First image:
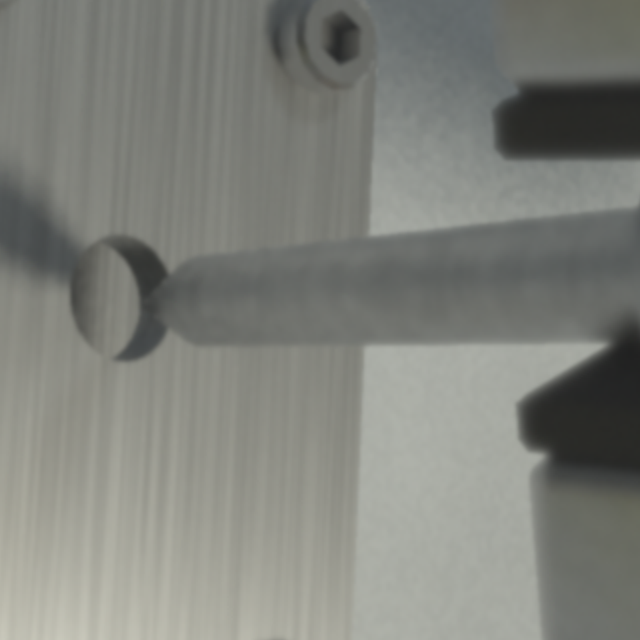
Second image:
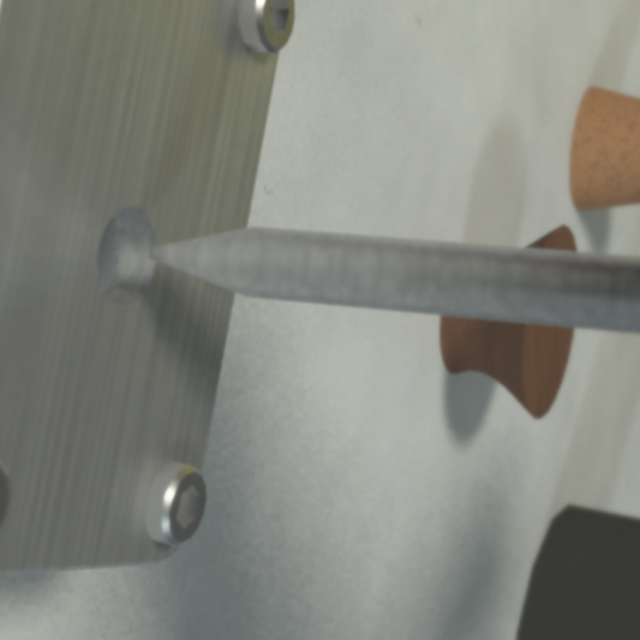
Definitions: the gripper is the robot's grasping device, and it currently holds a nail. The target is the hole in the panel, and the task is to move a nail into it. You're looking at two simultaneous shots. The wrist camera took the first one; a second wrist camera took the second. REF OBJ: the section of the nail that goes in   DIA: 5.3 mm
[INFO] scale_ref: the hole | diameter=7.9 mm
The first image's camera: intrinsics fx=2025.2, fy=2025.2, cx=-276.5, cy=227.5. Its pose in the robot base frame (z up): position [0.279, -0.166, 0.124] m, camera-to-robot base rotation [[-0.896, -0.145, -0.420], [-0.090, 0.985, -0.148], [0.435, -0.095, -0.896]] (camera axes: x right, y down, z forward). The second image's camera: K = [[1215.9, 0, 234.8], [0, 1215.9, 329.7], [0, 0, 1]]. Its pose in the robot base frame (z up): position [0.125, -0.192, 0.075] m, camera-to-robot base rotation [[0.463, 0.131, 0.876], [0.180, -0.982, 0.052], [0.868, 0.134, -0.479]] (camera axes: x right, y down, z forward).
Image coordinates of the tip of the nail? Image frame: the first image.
(148, 304)

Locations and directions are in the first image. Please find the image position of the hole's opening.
(122, 298)

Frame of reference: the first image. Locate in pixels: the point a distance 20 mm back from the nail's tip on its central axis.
(311, 294)

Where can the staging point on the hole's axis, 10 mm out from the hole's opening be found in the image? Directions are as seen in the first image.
(228, 287)

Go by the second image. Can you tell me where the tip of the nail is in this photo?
(151, 253)

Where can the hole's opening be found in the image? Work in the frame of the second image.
(127, 257)

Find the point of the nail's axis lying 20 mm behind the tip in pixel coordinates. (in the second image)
(413, 275)

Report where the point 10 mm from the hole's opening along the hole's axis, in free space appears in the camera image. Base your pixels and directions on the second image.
(240, 271)

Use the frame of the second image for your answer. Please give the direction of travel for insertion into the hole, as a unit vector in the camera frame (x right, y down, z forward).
[-0.87, -0.13, 0.48]

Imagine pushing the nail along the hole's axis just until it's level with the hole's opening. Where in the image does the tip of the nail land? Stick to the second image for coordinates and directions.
(126, 250)

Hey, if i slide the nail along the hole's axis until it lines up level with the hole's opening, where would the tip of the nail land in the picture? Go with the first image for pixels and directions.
(126, 306)

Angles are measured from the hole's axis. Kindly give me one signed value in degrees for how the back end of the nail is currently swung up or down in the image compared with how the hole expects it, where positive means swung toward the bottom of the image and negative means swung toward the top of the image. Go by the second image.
-2°

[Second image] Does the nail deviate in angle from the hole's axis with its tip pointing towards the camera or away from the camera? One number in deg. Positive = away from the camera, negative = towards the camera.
-13

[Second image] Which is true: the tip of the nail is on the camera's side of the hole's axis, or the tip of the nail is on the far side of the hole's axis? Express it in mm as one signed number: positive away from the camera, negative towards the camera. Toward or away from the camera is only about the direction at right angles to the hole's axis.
-0.3
